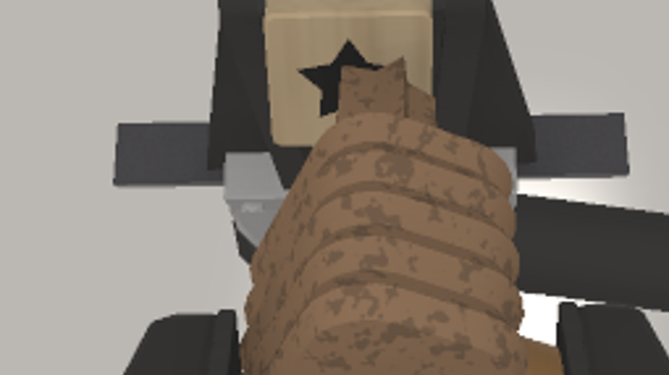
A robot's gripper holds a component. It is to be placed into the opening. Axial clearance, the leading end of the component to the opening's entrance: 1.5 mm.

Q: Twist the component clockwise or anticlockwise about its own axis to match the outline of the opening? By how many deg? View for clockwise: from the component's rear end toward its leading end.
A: anticlockwise, 25°
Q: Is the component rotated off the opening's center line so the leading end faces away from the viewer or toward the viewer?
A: toward
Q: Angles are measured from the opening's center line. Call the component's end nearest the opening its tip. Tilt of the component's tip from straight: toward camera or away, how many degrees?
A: Toward, 2°
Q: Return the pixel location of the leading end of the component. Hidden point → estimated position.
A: [382, 92]
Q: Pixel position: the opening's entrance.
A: [350, 82]
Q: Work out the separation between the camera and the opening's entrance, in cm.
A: 13.5 cm
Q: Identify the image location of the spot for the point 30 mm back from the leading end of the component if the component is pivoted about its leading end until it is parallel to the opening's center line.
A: [383, 327]
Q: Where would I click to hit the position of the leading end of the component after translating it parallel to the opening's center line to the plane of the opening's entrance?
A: [382, 82]
